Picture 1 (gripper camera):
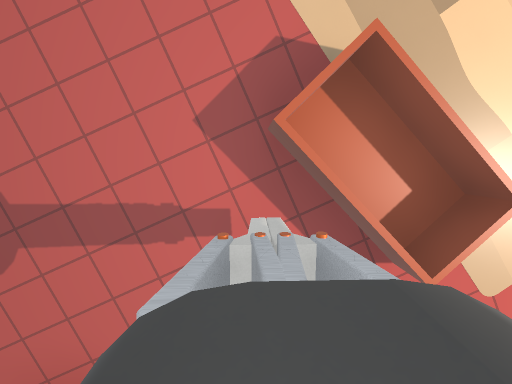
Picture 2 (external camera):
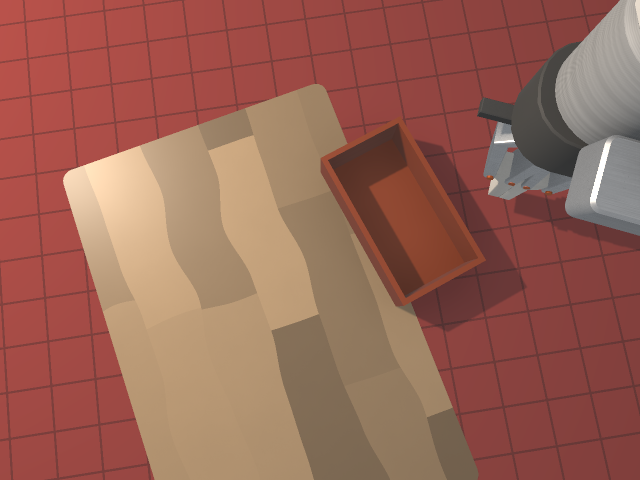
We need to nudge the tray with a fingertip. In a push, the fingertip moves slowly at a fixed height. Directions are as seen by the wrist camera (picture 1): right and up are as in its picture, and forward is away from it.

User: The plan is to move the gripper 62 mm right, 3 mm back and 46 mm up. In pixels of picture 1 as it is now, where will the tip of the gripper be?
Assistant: (378, 149)

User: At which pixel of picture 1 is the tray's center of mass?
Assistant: (382, 162)

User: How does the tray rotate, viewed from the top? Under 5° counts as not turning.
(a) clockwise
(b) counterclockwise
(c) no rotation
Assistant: a

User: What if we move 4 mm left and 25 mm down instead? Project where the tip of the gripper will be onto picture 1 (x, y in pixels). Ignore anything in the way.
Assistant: (257, 277)

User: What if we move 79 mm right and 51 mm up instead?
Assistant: (407, 140)

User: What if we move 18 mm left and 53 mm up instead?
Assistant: (233, 137)

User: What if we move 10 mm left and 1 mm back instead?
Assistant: (248, 232)

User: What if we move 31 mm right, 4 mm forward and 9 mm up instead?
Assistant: (320, 216)
